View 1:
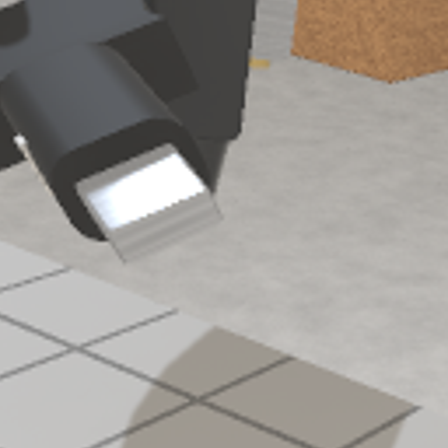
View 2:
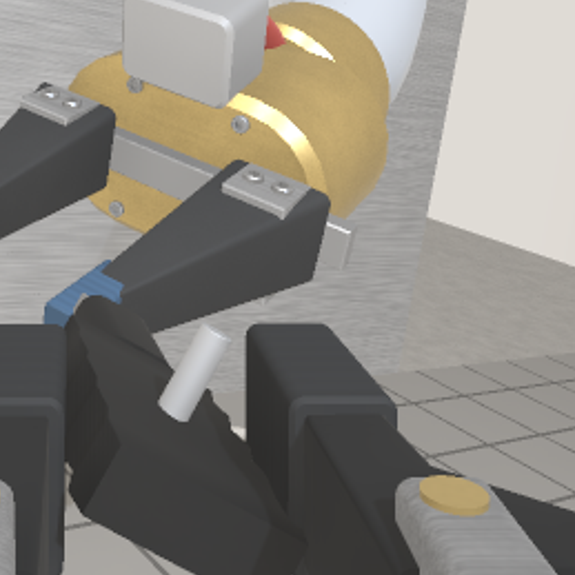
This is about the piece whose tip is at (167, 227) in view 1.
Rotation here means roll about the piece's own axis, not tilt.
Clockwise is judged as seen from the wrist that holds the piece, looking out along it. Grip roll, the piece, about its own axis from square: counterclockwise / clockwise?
Clockwise

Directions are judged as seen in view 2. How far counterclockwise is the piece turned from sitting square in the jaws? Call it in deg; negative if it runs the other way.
-30

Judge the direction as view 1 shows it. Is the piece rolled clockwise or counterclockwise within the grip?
Counterclockwise
